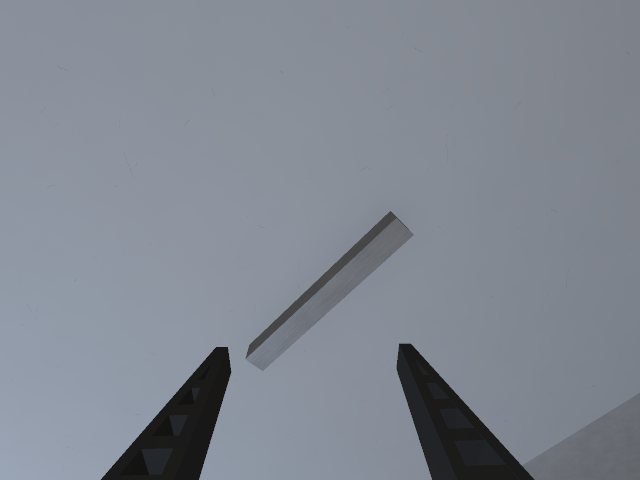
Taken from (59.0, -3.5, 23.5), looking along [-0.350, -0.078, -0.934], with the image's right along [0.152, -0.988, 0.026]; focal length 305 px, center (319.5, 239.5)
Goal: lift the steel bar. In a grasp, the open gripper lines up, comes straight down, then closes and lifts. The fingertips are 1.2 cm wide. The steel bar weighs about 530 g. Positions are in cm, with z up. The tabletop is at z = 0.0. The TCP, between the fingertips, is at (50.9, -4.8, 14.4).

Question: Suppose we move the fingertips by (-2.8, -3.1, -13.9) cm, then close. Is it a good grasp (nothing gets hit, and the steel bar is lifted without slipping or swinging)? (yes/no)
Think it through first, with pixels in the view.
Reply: Open fingertips: (306, 269) and (381, 268)
Their height above the table: 0.5 cm
Way in: clear.
The fingers overlap it by 1.4 cm from their tips.
Width at the pads: 3.9 cm
Once gripped, the pads press on it about 30° from head-on.
Weight: about 530 g
Center of mass: (322, 295), 3.1 cm horizontally from the middle of where it's gripped
That's more twist than the pads can resist.
Answer: no
